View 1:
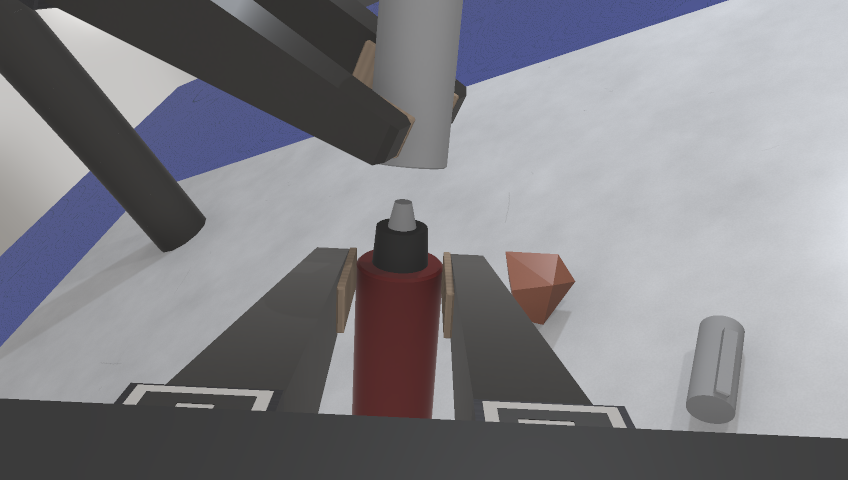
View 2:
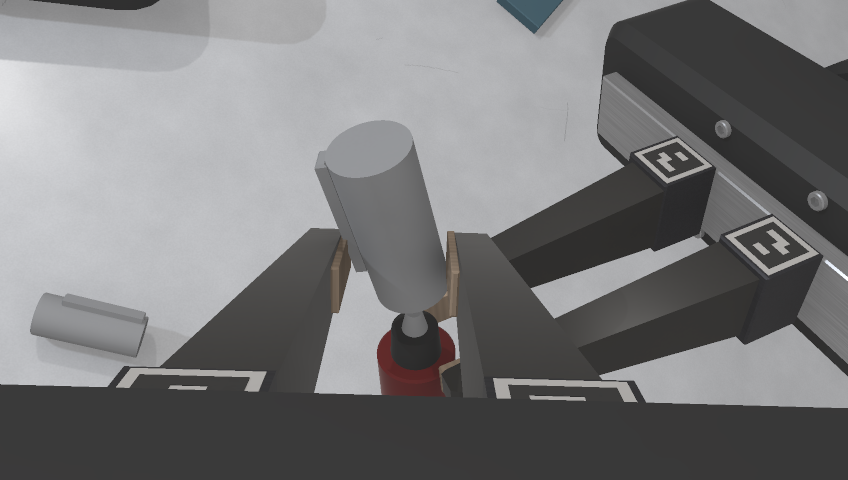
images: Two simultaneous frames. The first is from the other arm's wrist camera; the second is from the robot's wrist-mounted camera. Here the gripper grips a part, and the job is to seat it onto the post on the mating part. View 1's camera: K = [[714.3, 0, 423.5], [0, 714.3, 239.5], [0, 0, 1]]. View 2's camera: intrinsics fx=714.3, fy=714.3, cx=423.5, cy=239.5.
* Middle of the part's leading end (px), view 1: [406, 164]
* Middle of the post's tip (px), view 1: [403, 201]
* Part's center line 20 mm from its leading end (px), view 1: [415, 67]
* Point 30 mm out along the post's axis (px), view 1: [410, 59]
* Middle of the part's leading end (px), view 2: [413, 284]
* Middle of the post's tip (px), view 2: [413, 311]
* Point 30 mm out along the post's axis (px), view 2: [408, 213]
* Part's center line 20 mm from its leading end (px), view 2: [392, 221]
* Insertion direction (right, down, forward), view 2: [0.03, 0.74, 0.68]
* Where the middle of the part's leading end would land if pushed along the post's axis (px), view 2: [414, 309]
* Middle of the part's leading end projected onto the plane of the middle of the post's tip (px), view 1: [404, 202]
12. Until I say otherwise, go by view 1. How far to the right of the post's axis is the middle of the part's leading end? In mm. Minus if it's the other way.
0.3
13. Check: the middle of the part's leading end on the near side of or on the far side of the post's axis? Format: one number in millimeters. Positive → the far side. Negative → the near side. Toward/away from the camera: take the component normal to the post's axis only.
-0.3
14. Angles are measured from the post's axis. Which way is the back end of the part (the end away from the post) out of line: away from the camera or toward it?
Away from the camera
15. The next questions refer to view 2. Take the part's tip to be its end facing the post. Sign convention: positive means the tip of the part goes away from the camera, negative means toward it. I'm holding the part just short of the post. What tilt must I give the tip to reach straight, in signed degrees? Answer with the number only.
-2
